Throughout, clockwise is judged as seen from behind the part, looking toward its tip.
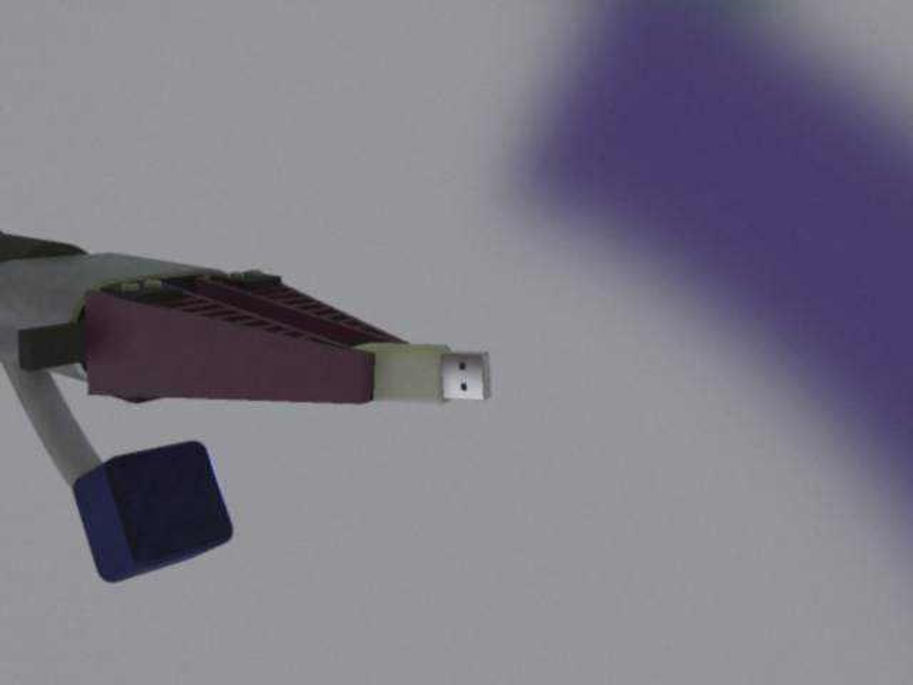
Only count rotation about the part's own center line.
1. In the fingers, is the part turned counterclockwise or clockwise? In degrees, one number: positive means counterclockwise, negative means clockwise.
0
